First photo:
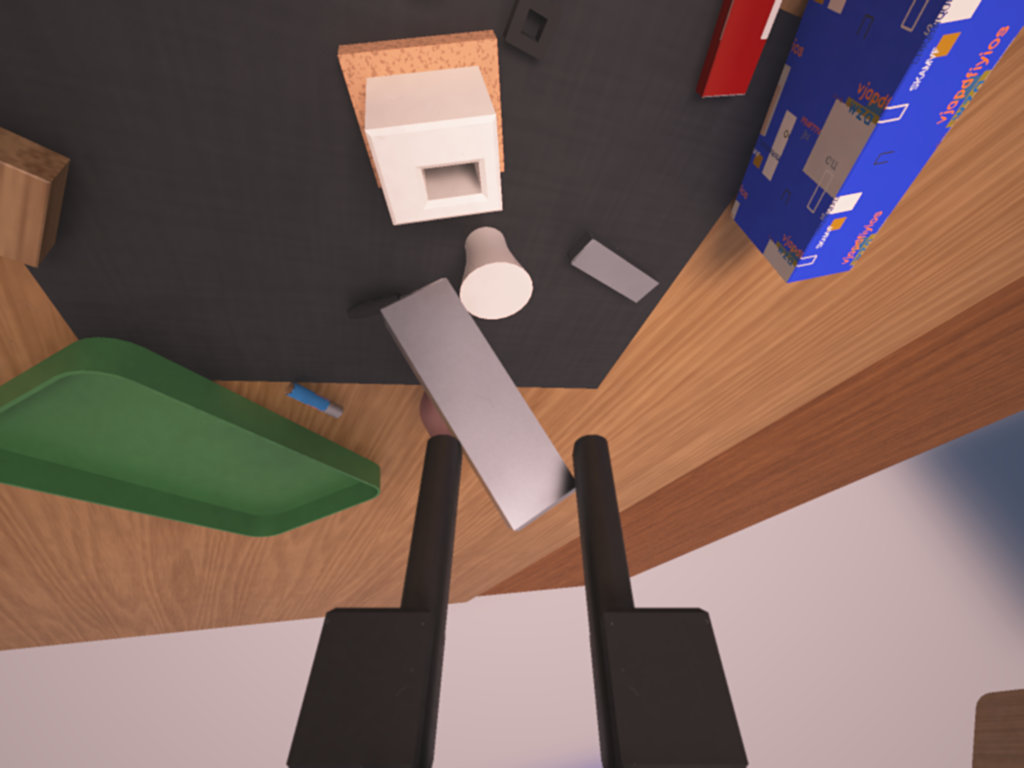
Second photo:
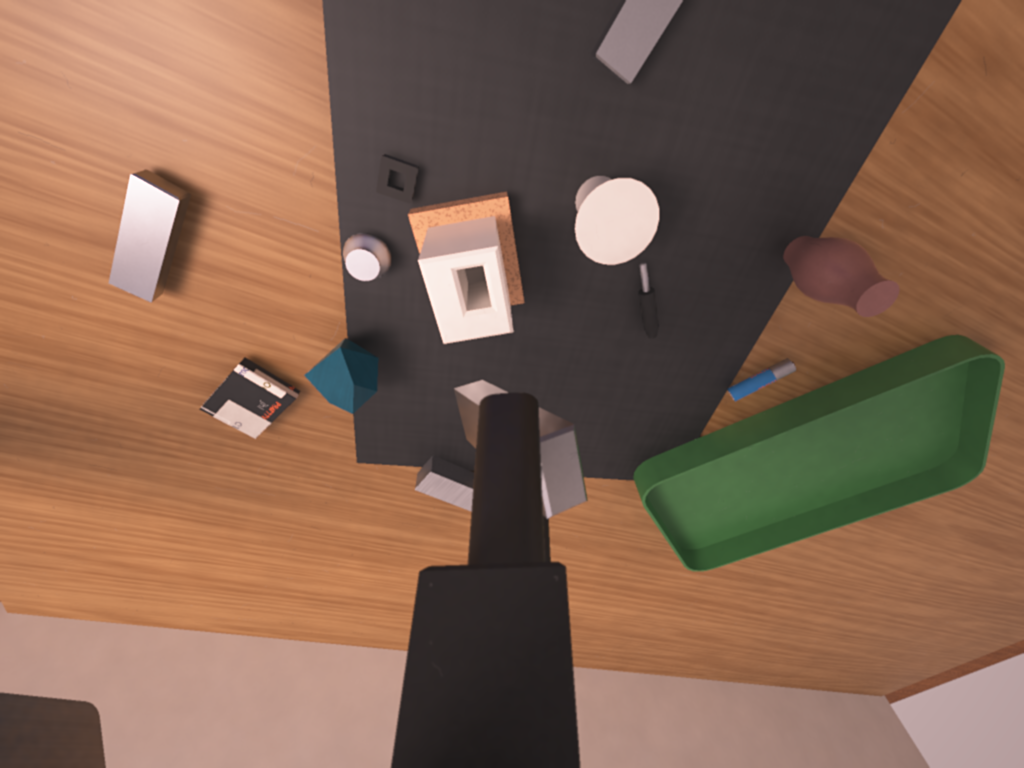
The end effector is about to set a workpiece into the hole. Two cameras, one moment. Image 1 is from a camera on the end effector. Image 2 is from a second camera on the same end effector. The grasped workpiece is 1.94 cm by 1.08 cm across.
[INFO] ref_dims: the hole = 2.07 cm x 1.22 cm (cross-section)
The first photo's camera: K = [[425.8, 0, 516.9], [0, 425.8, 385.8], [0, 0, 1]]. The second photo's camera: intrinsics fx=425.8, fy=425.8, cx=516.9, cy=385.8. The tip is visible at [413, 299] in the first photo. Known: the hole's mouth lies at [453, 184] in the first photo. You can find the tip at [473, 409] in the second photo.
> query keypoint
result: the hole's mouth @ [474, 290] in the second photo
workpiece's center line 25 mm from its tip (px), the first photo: [460, 375]
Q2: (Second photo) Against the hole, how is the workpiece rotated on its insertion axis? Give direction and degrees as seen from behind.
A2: Clockwise 3°
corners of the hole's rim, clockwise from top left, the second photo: [456, 271], [483, 266], [492, 309], [466, 313]
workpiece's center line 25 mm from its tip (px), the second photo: [497, 426]
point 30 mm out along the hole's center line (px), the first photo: [462, 233]
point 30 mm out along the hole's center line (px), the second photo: [474, 324]
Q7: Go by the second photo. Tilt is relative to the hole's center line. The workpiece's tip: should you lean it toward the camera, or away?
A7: toward
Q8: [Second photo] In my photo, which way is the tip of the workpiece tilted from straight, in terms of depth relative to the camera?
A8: Away from the camera
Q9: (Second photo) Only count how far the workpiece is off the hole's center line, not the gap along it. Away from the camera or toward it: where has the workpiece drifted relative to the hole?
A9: Away from it
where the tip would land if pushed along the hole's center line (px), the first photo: [405, 181]
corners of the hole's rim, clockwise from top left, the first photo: [421, 171], [479, 164], [482, 196], [428, 203]
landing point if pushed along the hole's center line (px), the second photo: [475, 324]
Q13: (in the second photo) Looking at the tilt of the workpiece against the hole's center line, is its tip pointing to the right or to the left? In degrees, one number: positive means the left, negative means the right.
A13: +17
